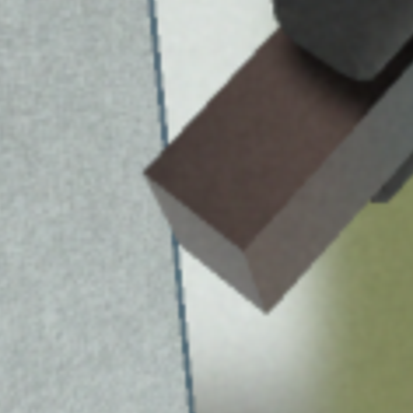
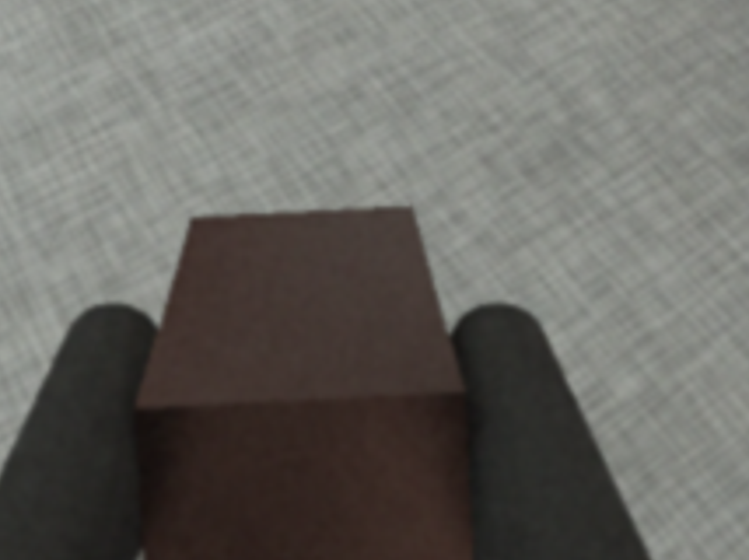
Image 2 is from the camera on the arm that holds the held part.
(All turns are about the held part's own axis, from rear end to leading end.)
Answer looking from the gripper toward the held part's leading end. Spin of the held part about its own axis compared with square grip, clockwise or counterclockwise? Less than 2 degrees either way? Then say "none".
Counterclockwise
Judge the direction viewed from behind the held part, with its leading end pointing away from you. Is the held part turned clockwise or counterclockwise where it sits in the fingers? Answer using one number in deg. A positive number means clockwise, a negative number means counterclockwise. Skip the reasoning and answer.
-3
